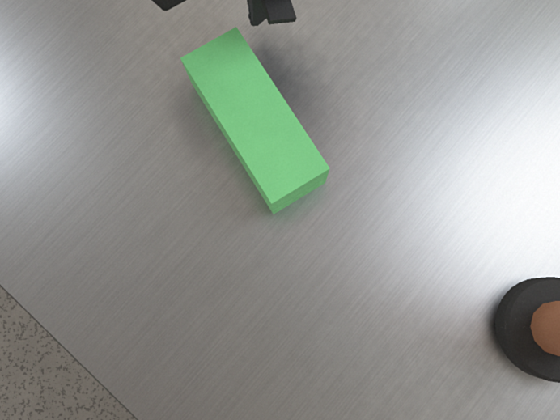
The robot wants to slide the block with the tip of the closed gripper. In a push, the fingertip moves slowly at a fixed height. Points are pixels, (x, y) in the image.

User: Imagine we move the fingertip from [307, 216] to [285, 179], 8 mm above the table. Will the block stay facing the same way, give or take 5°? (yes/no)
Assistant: yes
